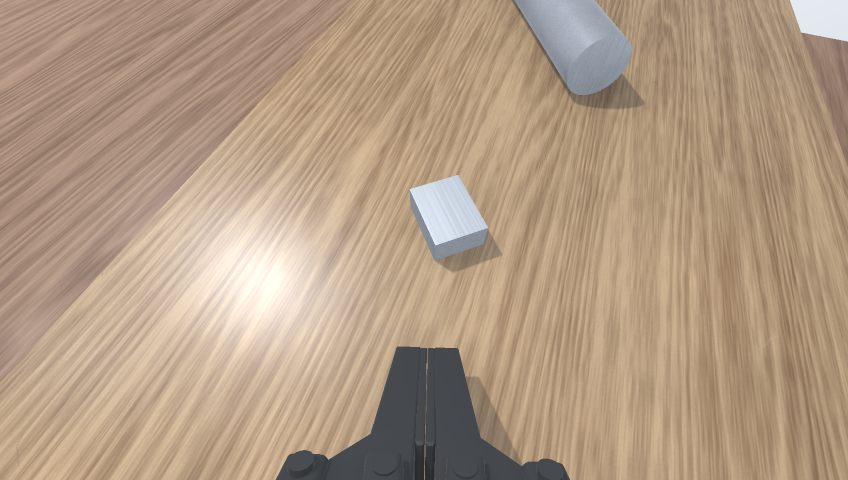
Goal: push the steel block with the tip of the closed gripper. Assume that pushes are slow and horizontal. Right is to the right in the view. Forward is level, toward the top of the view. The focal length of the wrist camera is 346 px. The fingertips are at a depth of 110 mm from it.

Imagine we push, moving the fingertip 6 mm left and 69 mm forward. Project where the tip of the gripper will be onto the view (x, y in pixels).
[411, 195]

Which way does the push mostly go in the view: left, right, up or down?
up

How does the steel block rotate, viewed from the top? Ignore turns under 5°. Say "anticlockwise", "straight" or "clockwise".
clockwise
